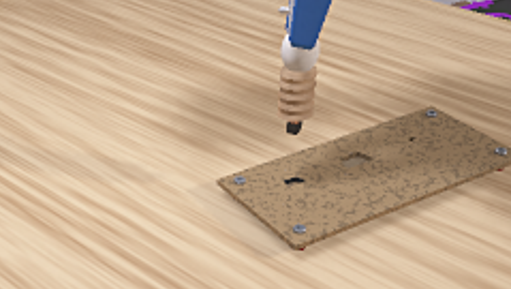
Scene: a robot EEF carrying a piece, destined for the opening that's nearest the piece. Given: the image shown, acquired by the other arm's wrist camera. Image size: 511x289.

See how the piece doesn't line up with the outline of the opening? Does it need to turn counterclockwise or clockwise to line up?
clockwise
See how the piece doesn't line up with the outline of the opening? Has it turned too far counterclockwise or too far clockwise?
counterclockwise
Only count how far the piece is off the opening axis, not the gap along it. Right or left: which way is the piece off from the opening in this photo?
It's off to the left.
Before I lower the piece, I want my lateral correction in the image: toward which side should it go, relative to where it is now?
The right.
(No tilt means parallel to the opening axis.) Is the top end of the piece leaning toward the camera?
No
